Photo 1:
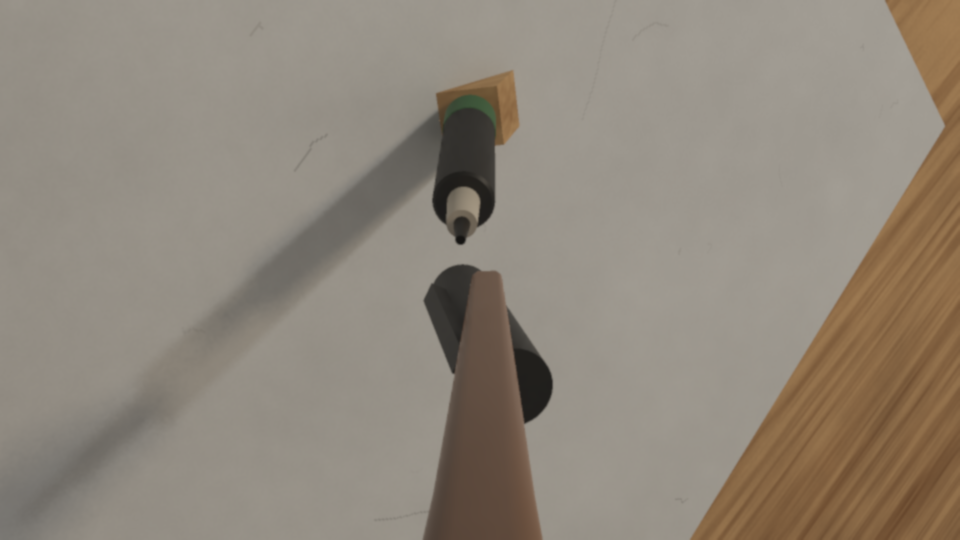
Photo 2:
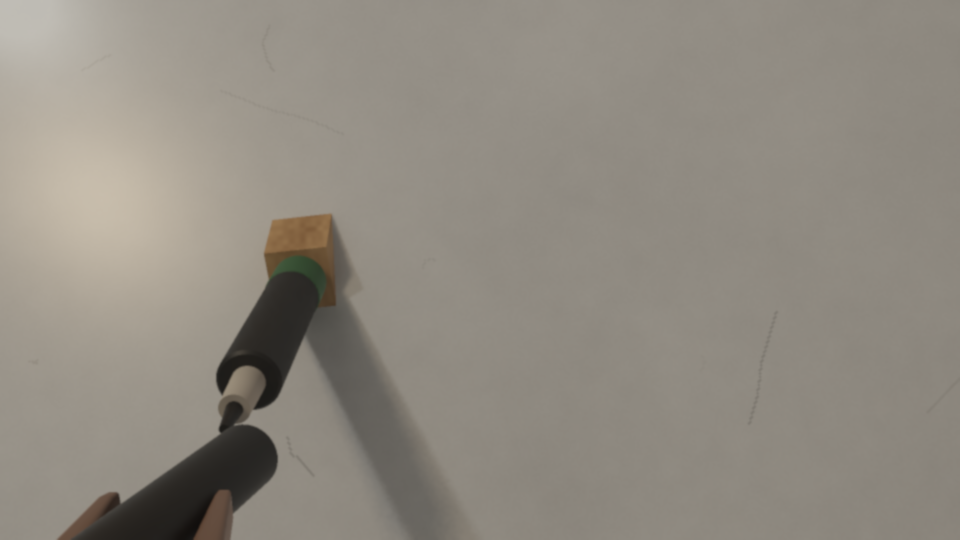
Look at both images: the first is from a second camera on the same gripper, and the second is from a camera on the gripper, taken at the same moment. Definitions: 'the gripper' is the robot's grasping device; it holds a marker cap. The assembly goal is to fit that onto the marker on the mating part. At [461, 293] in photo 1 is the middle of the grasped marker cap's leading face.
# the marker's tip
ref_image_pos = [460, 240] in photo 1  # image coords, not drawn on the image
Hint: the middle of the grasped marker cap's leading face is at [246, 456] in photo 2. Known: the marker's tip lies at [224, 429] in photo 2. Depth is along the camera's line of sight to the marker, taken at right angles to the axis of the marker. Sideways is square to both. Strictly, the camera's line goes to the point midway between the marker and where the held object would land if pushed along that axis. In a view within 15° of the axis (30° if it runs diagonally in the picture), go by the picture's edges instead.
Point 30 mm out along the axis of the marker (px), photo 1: [454, 321]
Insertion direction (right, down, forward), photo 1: [0.01, -0.42, 0.91]
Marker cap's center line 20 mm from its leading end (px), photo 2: [186, 504]
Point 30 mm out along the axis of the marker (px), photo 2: [170, 535]
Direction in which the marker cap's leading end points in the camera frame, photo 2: [0.17, -0.14, 0.98]
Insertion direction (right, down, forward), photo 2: [-0.01, -0.32, 0.95]
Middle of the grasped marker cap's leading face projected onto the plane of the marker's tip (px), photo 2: [259, 427]
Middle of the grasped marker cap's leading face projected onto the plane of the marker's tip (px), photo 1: [463, 270]

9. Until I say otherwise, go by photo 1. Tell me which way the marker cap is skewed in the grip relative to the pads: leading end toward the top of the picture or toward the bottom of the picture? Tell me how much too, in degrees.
10° down

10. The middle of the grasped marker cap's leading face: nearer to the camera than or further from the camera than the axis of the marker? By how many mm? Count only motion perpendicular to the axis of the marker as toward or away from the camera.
6 mm further

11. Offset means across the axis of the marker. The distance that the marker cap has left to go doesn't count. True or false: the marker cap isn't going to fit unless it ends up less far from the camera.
True

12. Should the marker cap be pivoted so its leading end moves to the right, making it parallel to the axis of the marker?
Yes

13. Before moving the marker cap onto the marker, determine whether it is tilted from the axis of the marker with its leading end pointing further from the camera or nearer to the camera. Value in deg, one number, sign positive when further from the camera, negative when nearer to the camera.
11

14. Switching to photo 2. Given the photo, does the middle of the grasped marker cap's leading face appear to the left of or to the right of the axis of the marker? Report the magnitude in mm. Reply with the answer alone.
5 mm right

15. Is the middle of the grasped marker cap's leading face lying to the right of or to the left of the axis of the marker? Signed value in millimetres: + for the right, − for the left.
5

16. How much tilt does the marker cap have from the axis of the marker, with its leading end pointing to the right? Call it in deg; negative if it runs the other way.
14
